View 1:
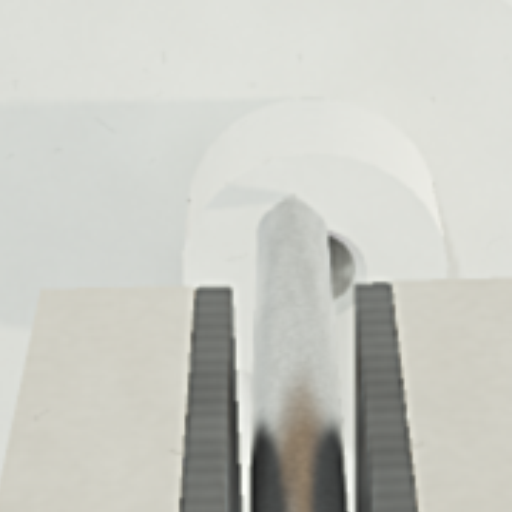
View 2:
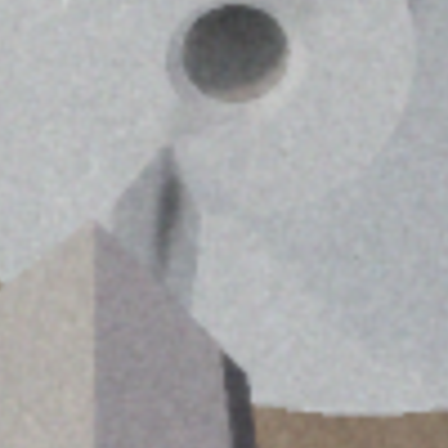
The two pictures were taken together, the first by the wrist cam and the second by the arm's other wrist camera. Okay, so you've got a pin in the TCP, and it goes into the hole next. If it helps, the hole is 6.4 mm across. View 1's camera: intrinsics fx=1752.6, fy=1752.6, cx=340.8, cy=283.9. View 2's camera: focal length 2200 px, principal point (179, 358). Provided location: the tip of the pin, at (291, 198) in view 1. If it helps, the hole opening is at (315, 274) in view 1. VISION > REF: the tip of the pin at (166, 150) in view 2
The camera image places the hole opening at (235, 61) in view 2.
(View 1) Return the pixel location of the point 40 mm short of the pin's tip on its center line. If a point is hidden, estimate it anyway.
(297, 446)
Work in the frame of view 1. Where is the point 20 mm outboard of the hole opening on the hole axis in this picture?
(322, 410)
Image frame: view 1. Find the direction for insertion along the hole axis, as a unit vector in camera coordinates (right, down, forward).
[-0.04, -0.47, 0.88]
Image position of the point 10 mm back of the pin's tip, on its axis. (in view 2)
(153, 242)
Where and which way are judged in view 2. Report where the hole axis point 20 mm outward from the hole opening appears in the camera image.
(242, 231)
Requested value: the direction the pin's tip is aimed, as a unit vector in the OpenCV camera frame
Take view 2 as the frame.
[0.07, -0.59, 0.80]
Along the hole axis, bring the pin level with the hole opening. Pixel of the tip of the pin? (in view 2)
(166, 148)
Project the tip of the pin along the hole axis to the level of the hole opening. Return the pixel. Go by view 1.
(291, 197)
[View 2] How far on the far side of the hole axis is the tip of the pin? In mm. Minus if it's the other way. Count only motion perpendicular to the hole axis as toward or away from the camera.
5.8
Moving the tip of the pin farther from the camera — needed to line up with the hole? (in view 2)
no
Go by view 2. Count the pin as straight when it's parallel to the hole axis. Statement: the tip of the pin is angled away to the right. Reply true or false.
true
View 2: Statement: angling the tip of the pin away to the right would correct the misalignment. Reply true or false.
false
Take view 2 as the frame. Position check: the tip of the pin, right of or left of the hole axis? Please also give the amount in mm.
left, 4.1 mm
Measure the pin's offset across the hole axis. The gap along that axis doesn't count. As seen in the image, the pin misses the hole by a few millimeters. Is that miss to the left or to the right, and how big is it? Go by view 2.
To the left, 4.1 mm
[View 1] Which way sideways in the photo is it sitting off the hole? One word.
left
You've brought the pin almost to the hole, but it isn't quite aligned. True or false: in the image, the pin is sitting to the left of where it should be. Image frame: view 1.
True
